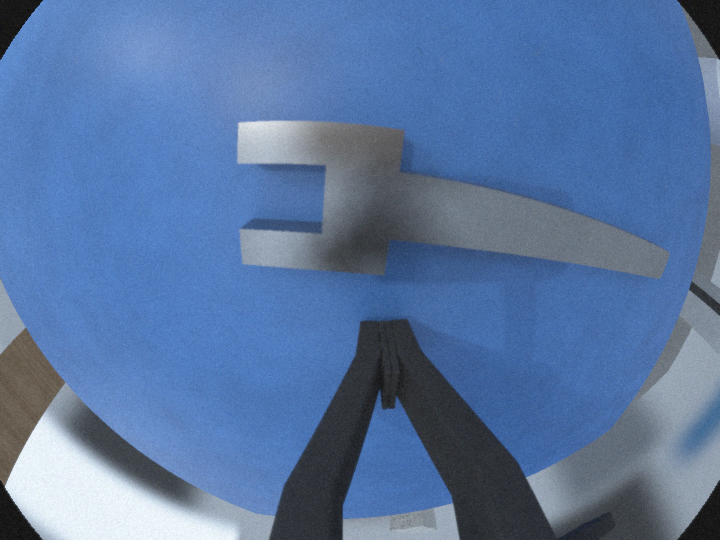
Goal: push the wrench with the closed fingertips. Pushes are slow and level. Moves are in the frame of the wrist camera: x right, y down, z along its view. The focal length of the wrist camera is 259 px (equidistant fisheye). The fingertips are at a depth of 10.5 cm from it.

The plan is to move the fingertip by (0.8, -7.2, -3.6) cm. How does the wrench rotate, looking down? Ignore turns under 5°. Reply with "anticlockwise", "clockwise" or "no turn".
clockwise

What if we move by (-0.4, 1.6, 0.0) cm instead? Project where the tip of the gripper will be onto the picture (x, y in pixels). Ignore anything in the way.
(374, 375)
